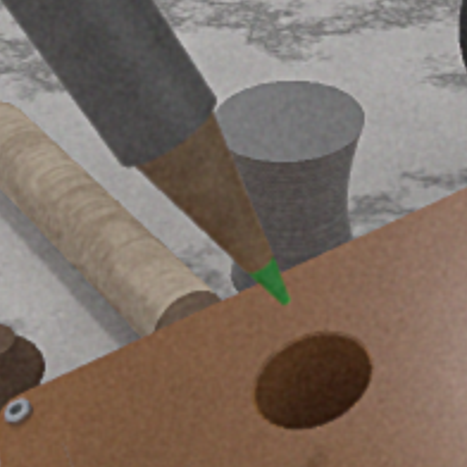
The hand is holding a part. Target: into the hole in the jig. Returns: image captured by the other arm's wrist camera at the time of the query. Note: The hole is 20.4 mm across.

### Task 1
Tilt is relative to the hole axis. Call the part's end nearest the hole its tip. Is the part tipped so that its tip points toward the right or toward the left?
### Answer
Its tip points toward the right.

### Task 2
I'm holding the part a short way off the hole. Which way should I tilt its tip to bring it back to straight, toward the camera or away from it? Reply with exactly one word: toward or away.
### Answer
away

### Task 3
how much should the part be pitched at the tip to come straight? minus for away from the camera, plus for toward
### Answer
-14°

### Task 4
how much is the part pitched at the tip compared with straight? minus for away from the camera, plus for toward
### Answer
+14°

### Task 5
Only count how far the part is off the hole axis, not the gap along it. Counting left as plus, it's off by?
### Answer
-2 mm
